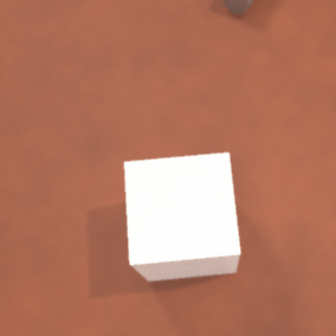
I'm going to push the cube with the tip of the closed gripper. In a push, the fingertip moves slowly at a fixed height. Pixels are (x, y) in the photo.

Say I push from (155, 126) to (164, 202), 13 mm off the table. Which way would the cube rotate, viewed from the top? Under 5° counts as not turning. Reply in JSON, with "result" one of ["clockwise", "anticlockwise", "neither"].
{"result": "anticlockwise"}
